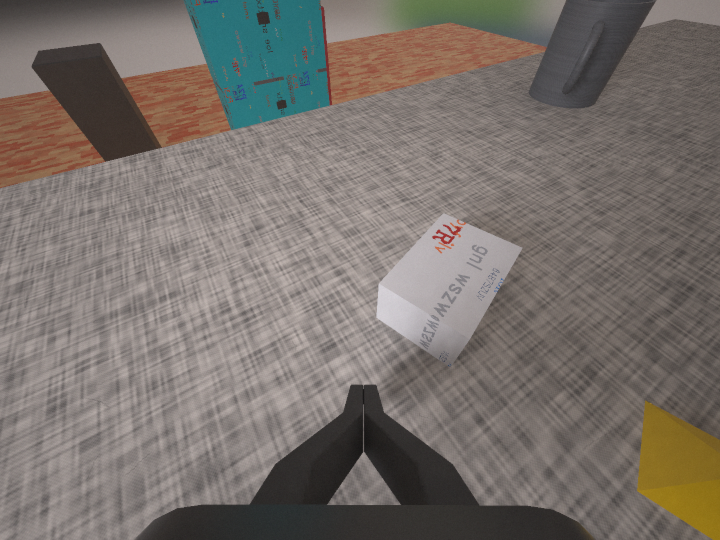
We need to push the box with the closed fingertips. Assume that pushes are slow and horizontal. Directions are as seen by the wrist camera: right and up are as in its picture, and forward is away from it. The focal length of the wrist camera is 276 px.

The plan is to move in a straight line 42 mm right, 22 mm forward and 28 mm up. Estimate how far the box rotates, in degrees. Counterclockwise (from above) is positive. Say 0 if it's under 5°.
10

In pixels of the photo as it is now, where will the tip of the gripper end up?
(439, 333)

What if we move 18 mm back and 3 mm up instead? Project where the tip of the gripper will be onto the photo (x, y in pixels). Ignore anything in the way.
(364, 414)

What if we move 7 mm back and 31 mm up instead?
(363, 341)
